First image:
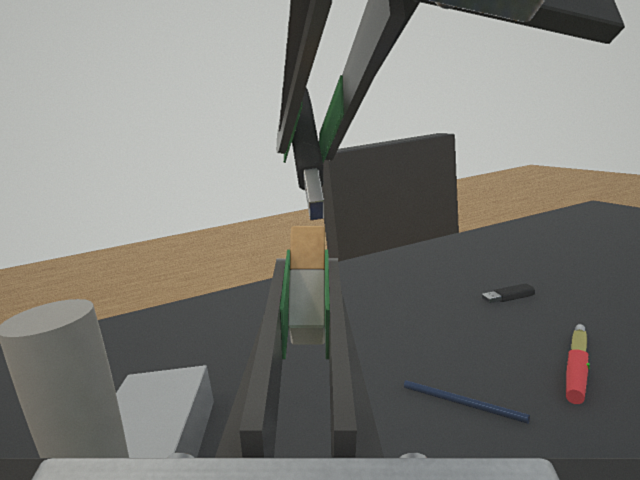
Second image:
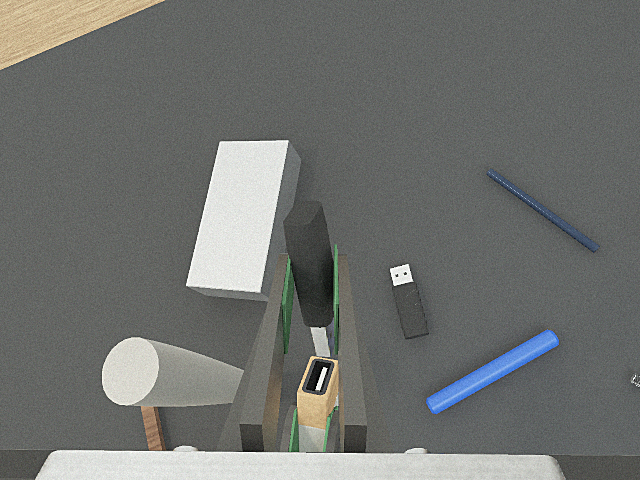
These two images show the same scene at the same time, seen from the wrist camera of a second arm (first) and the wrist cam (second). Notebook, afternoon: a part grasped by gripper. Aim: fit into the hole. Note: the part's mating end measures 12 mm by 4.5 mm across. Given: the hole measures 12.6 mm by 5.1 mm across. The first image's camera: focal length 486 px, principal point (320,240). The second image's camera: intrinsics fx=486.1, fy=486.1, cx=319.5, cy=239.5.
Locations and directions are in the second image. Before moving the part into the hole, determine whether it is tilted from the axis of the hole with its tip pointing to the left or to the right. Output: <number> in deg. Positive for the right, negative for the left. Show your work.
Tip at (328,343)
30 mm back along its center line: (311,259)
If it were straight, that would be at (329,257)
The difference has a component of 17.4 px to the left
At about 3.69 px/mm, that's 17.4 / 3.69 = 4.7 mm
Its rear end leans asin(4.7 / 30) = 9° that way, so its tip points to the right
Answer: 9
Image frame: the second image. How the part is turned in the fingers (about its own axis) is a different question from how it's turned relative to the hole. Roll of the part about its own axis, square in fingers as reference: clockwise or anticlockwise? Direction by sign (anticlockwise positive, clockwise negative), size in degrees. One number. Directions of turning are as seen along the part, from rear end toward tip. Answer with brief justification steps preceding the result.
Across its tip, its midline runs from (321,342) to (335,343)
Square in the fingers, that would run from (321,344) to (336,342)
So it's rolled about 14° clockwise
Answer: -14
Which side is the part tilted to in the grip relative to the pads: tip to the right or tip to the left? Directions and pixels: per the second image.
Right
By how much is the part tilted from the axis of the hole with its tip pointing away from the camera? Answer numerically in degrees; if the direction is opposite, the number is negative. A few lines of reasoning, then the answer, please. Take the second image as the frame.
If it were straight, the part would be seen about 49° from end-on
It's seen about 49° from end-on
Its rear end leans 49 - 49 = 0°
Answer: 0
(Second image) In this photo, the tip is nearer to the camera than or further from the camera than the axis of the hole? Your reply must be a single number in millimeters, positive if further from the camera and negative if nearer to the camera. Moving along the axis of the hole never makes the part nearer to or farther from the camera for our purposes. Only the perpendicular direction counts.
2.2
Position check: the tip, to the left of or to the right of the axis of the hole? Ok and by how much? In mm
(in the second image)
3.0 mm right
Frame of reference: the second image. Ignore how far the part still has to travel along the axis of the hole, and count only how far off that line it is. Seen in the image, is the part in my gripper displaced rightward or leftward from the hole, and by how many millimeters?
Rightward, 3.0 mm
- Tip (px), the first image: (316,211)
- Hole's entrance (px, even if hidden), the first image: (308,239)
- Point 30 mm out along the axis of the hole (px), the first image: (309,156)
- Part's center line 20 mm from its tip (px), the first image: (307,158)
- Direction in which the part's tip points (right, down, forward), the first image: [0.15, 0.90, -0.42]
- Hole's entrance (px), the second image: (318,376)
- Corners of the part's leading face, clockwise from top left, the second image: (326,329), (340,330), (331,357), (316,356)
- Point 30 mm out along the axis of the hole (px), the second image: (318,296)
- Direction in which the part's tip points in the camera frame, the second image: [0.16, 0.86, 0.48]
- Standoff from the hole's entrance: 11.3 mm
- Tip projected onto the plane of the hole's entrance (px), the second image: (328,371)
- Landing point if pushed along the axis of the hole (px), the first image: (316,243)
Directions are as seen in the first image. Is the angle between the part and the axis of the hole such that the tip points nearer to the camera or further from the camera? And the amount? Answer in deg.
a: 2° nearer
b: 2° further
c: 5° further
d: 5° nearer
b
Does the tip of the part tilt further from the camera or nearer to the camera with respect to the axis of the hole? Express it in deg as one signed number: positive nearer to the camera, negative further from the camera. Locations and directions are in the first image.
-2
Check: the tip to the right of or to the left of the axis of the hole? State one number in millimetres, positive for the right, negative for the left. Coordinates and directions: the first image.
2.4
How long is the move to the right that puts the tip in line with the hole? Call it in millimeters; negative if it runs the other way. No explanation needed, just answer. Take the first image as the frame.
-2.4
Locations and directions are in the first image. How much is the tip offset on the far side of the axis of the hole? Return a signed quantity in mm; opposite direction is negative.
2.8
